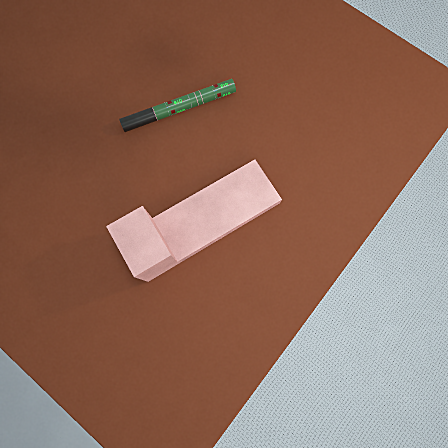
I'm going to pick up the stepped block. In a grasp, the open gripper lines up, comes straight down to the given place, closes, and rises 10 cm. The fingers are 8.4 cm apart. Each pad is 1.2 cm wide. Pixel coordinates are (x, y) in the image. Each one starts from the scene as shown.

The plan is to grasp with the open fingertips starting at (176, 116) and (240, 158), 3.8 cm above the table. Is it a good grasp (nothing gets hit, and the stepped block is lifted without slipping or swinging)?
No.

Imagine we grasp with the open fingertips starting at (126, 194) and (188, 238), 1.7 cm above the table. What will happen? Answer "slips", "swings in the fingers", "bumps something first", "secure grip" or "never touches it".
slips

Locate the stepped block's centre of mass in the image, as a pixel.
(178, 229)
